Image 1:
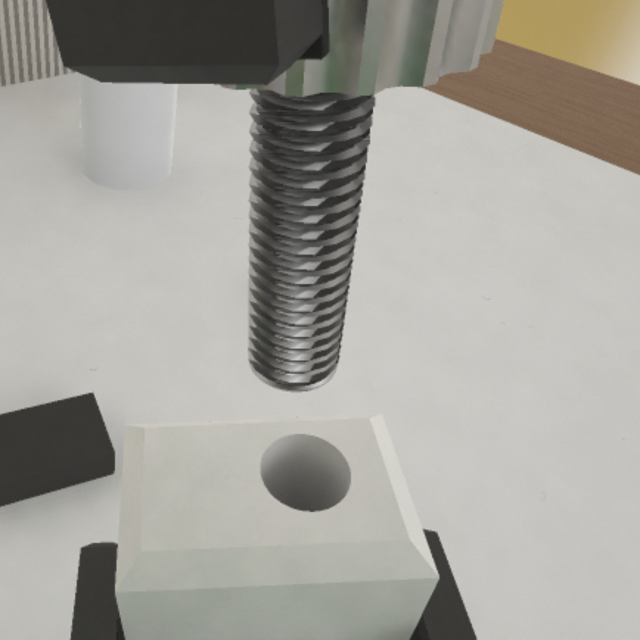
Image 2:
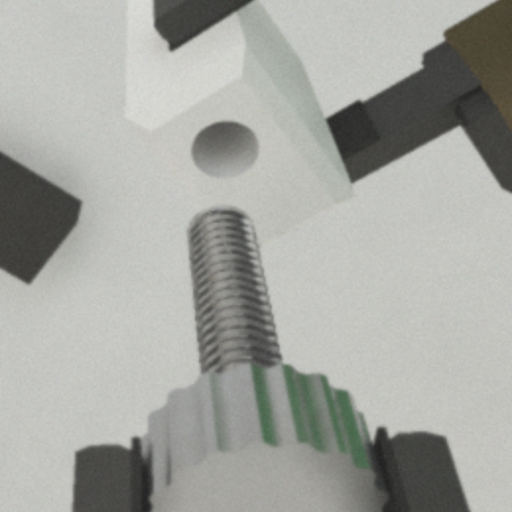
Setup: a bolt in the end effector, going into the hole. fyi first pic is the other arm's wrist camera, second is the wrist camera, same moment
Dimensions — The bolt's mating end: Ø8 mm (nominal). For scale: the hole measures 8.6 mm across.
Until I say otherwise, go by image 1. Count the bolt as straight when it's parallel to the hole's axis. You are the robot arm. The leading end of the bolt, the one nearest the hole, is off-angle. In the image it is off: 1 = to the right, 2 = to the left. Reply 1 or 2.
1
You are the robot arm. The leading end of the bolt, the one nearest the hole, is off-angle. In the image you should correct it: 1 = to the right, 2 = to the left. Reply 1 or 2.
2
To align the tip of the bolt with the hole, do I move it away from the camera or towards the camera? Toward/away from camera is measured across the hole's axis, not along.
Towards
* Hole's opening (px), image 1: x=305, y=470
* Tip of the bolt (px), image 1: x=292, y=360
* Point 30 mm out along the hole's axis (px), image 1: x=348, y=198
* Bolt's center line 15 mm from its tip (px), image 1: x=303, y=213
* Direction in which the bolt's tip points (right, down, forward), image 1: [0.05, 0.78, 0.62]
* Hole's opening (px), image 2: x=225, y=150
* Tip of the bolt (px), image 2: x=220, y=230
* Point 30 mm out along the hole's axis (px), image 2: x=256, y=326
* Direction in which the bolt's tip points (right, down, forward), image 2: [-0.02, -0.49, 0.87]
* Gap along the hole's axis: 1.2 cm
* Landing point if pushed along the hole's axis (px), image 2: x=211, y=171
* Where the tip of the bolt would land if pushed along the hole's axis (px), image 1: x=282, y=444
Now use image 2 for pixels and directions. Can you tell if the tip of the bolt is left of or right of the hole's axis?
Left
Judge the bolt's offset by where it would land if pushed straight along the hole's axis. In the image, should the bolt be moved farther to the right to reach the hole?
Yes
